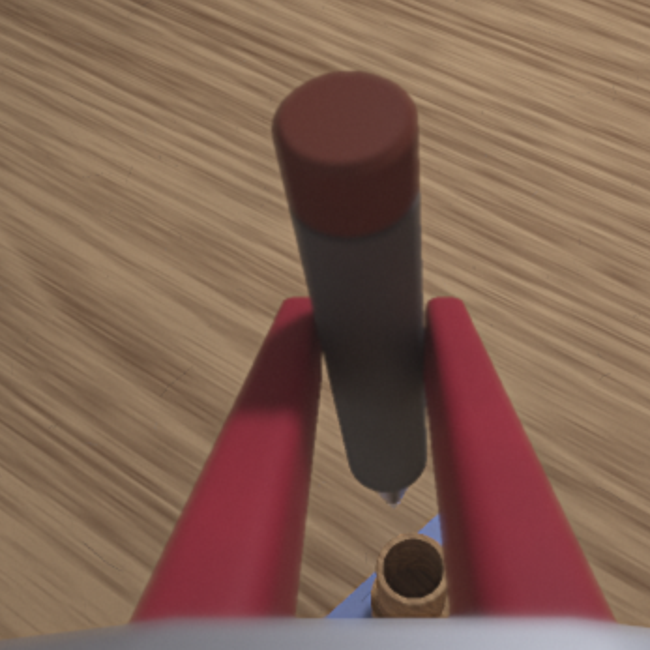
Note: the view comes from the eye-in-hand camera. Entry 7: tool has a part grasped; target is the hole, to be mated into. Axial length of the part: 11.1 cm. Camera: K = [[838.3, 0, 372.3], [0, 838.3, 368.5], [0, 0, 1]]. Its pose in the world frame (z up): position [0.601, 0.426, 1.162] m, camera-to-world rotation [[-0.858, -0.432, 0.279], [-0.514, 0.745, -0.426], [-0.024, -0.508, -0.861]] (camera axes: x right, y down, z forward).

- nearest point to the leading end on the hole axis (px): [416, 514]
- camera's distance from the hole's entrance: 21.9 cm
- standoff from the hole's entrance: 38 mm

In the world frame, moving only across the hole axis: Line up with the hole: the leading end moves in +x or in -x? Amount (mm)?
-x, 5 mm
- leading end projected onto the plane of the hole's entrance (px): [394, 559]

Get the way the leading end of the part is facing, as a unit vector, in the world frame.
[-0.03, -0.03, -1.00]
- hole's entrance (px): [413, 568]
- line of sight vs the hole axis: 17 deg
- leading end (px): [393, 505]
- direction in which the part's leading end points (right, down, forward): [0.07, 0.50, 0.87]

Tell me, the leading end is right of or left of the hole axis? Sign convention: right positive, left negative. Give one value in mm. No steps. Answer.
-5

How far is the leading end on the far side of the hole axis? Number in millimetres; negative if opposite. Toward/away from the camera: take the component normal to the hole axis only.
2
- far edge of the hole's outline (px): [413, 538]
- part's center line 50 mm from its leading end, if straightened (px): [393, 393]

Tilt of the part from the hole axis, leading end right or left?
right

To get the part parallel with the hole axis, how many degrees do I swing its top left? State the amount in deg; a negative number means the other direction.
-2
